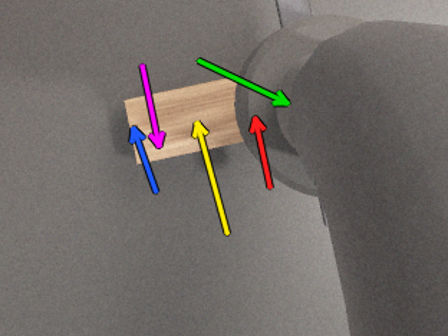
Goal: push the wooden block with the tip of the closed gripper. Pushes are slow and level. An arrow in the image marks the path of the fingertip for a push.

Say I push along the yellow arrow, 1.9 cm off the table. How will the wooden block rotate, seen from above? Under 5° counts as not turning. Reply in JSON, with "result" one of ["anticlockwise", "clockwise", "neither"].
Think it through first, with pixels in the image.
The push goes from (227, 233) to (197, 123).
In the image, it goes mostly up.
The center of mass is at (196, 117).
The push's line passes through the center of mass.
Pushing up, through the center of mass, slides it with almost no turn.
Answer: {"result": "neither"}
